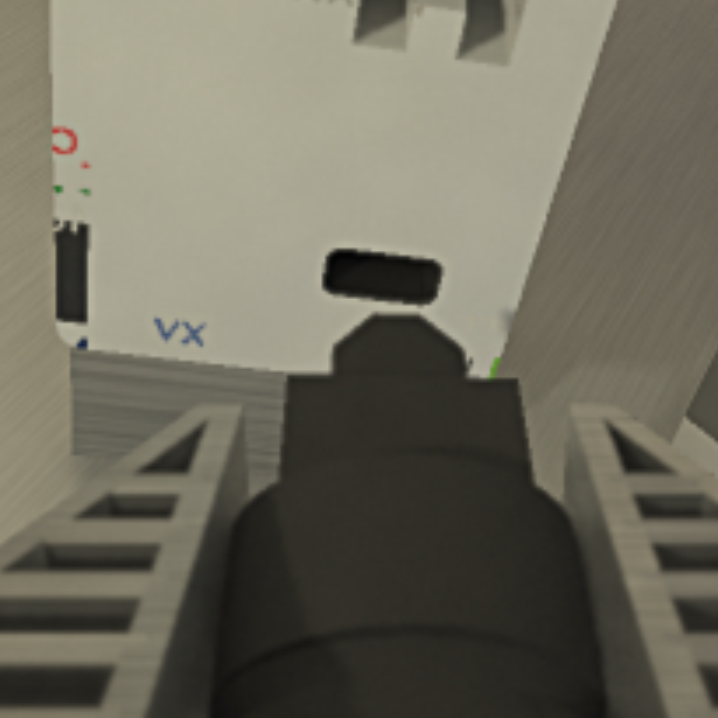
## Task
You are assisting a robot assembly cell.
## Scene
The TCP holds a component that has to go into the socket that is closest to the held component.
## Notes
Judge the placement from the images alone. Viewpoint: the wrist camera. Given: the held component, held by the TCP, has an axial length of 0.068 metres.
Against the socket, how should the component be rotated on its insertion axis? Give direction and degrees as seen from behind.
Clockwise 7°
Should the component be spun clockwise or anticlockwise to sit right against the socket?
clockwise
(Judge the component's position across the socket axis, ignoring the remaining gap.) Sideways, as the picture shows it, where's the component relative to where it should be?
Too far right
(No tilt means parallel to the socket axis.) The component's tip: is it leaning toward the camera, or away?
away
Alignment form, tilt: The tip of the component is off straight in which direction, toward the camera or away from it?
The tip is off straight by 10° away from the camera.
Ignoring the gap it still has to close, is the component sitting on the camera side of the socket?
Yes
